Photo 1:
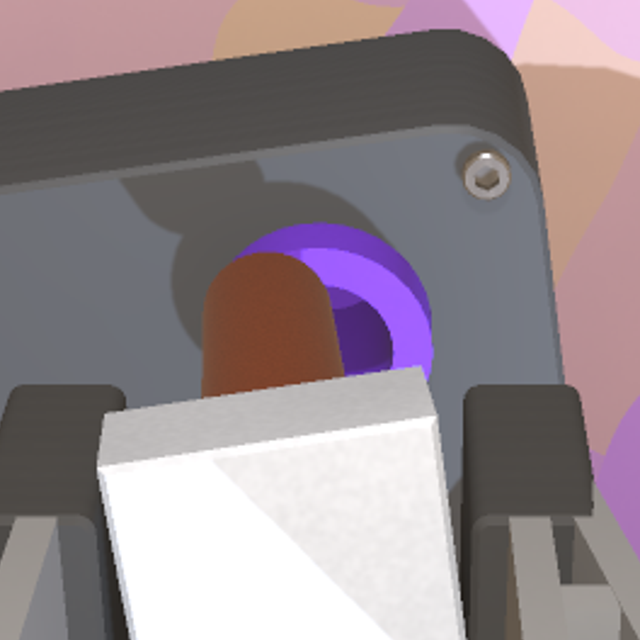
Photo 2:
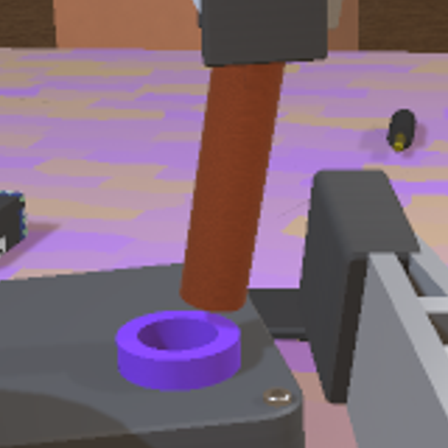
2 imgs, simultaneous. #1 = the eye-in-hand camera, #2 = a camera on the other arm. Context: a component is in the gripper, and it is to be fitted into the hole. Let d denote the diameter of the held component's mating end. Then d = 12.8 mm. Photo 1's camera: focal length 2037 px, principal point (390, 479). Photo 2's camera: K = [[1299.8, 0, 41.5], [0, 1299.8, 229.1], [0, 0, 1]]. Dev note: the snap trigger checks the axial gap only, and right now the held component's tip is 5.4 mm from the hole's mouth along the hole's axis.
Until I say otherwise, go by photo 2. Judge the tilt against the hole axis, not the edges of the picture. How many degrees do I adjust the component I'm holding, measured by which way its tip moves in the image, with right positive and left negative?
10°

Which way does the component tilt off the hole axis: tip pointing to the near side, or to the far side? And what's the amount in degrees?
5 degrees to the far side

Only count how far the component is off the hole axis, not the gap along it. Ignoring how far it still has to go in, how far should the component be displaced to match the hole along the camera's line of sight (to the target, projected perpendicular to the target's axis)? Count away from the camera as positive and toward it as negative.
-4.9 mm

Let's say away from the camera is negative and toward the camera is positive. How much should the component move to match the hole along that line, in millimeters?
+4.9 mm
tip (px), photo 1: (267, 314)
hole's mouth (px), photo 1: (319, 352)
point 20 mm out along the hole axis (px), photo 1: (312, 449)
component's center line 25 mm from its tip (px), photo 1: (274, 394)
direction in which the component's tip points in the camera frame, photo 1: [-0.08, -0.36, 0.93]
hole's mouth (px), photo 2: (177, 334)
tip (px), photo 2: (212, 296)
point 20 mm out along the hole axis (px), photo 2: (172, 235)
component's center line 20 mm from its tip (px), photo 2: (227, 201)
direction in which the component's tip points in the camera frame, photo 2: [-0.08, 0.91, 0.41]
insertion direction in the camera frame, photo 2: [0.08, 0.94, 0.32]
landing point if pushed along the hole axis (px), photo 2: (213, 322)
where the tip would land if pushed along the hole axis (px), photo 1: (270, 290)
